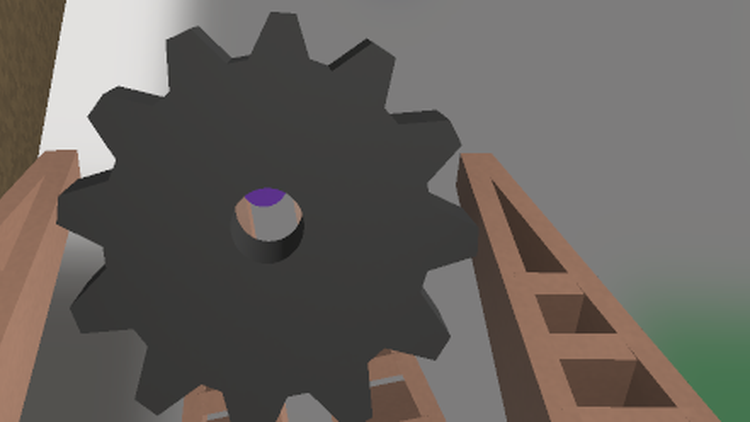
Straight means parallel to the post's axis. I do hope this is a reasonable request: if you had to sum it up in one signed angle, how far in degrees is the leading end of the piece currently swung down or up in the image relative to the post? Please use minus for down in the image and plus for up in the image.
+4°
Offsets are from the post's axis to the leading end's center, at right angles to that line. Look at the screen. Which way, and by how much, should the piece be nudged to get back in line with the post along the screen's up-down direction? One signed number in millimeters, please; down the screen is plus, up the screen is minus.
-2.6 mm
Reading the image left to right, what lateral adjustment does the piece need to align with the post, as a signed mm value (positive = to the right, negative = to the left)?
-0.8 mm
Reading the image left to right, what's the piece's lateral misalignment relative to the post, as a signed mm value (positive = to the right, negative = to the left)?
+0.8 mm
